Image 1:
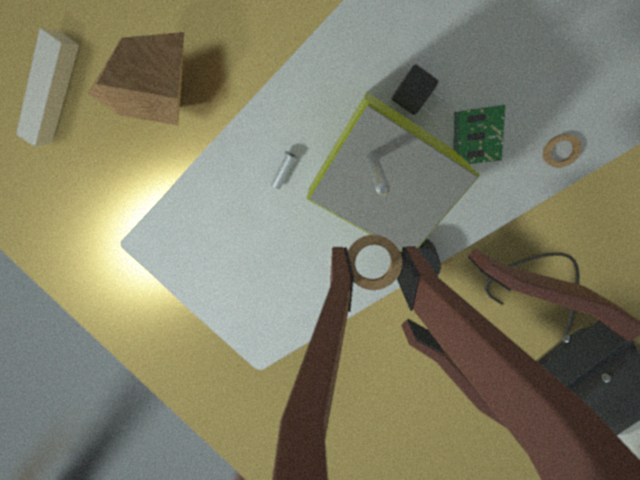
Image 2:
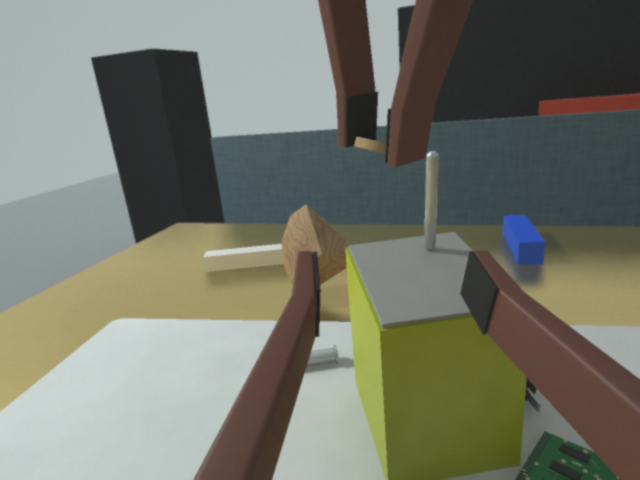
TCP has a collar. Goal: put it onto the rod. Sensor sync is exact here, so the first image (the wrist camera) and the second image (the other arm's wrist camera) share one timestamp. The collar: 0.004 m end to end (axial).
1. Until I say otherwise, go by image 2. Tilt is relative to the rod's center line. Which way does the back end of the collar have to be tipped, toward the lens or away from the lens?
Toward the lens
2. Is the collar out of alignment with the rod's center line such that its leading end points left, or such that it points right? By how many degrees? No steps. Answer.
left, 15°
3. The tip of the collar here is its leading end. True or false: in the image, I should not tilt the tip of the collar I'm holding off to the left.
True
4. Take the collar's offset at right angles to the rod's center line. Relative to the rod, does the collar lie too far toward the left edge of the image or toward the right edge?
It lies too far toward the left edge.
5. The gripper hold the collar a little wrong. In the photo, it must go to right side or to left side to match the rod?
Right side
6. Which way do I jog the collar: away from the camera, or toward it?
away
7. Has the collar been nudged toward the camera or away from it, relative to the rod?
Toward it
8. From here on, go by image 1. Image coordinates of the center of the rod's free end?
[383, 190]
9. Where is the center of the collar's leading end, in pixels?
[372, 261]
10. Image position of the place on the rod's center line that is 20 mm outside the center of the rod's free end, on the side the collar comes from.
[389, 208]
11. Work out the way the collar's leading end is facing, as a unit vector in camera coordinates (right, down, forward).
[0.03, -0.13, 0.99]
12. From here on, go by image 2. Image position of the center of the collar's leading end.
[381, 152]
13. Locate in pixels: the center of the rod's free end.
[432, 151]
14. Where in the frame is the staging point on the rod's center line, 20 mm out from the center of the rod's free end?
[434, 111]
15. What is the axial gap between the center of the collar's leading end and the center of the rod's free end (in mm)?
6.3 mm
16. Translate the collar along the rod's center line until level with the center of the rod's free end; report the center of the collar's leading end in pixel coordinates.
[381, 166]
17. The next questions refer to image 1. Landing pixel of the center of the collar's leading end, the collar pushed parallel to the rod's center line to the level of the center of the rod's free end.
[371, 254]
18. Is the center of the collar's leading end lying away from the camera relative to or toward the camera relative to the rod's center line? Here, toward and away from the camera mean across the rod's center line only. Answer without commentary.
away
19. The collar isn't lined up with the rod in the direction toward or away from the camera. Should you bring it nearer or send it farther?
Nearer
